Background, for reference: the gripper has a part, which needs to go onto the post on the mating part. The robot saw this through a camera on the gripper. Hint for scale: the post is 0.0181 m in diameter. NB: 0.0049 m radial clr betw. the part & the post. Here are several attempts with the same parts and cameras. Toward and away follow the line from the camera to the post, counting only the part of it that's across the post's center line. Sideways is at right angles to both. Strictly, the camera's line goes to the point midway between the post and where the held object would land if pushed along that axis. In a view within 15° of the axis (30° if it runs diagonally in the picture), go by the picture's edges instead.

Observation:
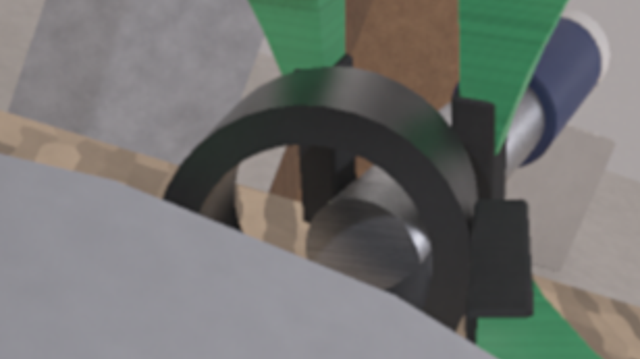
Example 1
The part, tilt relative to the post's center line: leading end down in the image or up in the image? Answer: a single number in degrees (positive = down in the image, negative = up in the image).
-11

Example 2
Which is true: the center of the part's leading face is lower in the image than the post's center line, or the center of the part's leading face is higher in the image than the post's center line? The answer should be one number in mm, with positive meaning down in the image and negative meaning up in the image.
-8

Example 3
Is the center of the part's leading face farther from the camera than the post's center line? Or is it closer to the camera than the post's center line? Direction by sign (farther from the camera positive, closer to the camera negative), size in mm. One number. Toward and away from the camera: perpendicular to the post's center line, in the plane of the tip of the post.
-7

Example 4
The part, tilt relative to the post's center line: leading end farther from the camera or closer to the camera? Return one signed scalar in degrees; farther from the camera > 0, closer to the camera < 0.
+13
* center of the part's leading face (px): x=338, y=201

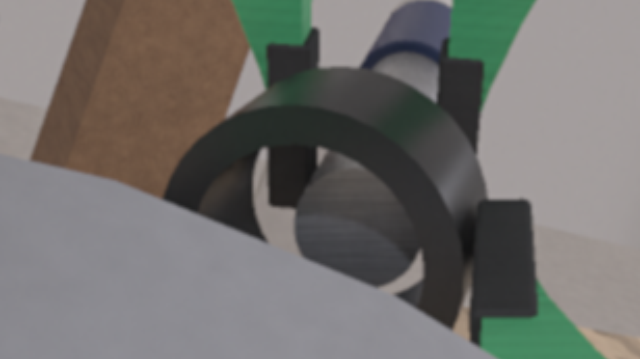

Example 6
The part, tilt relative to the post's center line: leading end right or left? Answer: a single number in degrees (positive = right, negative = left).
+8

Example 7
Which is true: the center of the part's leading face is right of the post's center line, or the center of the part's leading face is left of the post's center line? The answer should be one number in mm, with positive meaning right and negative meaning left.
-2

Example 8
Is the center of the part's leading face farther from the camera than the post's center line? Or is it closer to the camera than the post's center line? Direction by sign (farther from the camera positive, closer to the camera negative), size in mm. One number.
-6

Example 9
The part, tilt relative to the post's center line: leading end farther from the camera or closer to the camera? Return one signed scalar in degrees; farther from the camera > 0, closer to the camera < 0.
-3
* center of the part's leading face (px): x=351, y=201

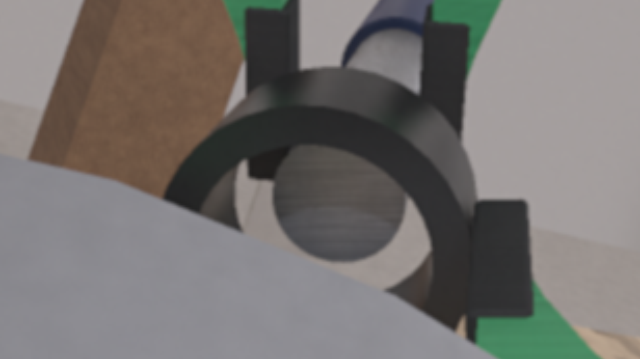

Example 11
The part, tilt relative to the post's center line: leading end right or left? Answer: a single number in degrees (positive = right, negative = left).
0

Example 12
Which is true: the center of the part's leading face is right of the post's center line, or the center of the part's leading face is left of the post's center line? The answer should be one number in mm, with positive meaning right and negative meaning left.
0

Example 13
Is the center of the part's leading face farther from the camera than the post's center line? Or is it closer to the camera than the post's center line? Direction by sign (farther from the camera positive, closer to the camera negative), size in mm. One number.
0

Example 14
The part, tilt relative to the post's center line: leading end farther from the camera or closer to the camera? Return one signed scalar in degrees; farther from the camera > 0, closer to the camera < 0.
0
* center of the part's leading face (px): x=338, y=201

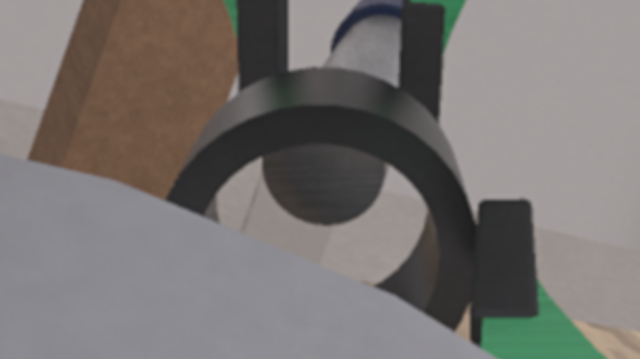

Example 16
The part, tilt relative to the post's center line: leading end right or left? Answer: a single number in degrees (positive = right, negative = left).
-8

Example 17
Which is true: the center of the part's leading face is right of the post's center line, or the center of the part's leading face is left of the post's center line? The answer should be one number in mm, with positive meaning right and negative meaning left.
+2

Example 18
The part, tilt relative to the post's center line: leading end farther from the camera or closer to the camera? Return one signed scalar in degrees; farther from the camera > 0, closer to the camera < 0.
+5
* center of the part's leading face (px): x=323, y=201

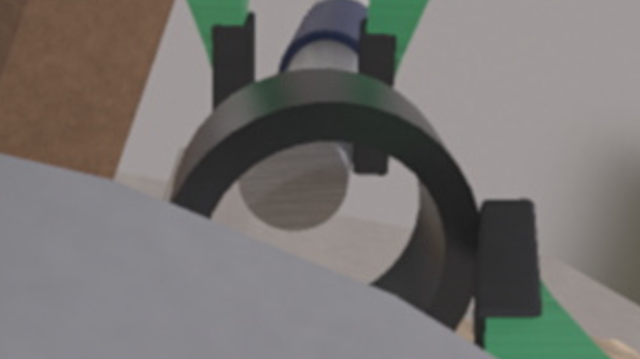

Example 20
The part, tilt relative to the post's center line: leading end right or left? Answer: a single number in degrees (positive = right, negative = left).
-9

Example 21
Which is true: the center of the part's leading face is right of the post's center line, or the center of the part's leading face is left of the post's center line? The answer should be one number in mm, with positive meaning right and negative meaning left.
+4

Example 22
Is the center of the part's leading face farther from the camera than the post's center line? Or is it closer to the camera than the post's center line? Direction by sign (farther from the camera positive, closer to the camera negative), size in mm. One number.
-9

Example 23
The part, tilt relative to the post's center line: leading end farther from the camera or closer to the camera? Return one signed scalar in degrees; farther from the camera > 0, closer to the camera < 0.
+4
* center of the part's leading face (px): x=315, y=203

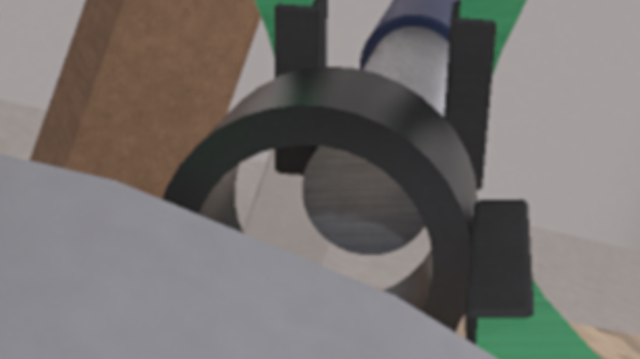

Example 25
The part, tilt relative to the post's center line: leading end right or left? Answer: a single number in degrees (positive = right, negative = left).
0

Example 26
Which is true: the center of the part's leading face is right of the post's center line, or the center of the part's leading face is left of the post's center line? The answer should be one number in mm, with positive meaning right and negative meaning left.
-3

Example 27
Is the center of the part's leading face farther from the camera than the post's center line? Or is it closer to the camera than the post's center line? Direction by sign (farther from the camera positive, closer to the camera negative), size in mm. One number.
+1

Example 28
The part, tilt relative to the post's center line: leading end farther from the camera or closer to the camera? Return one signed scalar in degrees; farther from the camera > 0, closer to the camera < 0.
0
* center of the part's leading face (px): x=337, y=201

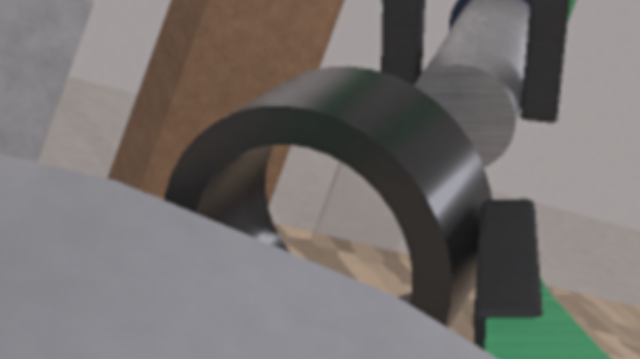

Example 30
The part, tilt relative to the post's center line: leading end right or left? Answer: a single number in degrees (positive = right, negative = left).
+9

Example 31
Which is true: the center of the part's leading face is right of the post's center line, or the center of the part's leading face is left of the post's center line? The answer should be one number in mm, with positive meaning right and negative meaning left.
-7

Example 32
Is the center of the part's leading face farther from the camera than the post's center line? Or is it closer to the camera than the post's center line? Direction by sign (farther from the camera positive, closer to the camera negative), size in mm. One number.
+6

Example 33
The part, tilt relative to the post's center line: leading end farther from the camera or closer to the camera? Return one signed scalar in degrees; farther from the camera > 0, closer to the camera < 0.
-5
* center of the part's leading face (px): x=359, y=201

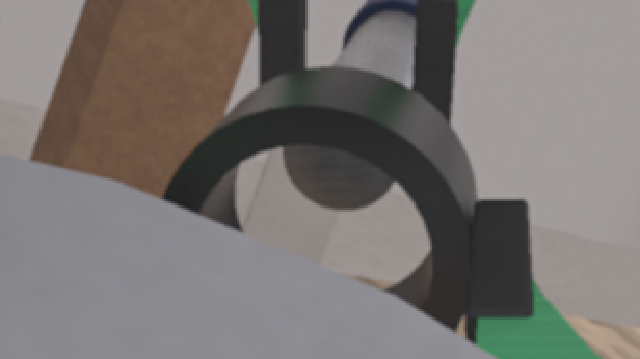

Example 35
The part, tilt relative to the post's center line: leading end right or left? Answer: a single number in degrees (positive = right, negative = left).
0

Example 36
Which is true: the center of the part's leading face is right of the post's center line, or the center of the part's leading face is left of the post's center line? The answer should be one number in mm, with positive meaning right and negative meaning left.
+2

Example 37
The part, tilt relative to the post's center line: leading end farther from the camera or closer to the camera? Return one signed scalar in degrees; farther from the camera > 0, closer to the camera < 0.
0
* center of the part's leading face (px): x=338, y=200
